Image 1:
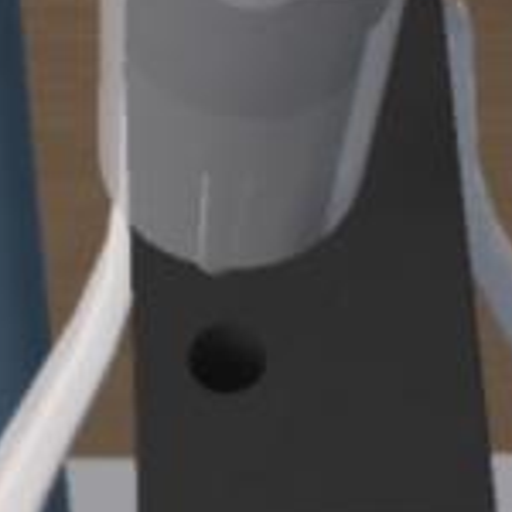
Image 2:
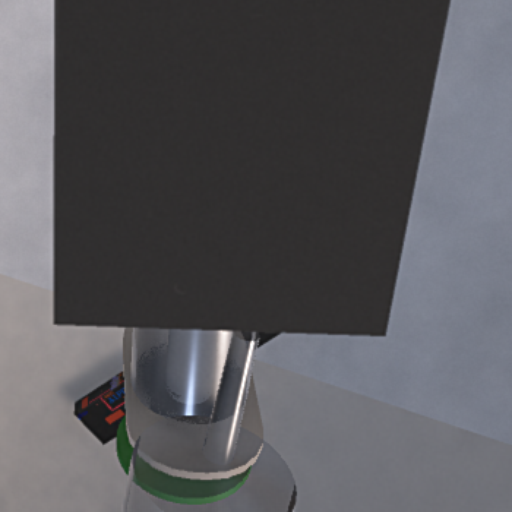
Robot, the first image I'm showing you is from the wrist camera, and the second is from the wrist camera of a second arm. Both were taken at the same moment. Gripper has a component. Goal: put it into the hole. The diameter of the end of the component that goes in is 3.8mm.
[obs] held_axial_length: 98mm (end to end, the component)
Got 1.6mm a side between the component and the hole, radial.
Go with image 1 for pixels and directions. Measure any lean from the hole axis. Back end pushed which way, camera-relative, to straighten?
Away from the camera.

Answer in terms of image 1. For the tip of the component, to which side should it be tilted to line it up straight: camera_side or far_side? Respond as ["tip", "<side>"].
["tip", "camera_side"]

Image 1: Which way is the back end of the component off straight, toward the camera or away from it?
Toward the camera, by 4.4°.

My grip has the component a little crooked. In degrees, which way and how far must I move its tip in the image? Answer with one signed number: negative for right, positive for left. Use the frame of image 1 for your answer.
-6.1°

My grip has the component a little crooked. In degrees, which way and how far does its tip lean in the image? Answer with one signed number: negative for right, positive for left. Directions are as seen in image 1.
6.1°

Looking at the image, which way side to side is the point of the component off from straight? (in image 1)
Left

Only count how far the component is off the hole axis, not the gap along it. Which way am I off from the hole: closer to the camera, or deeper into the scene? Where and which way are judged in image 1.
Deeper into the scene.
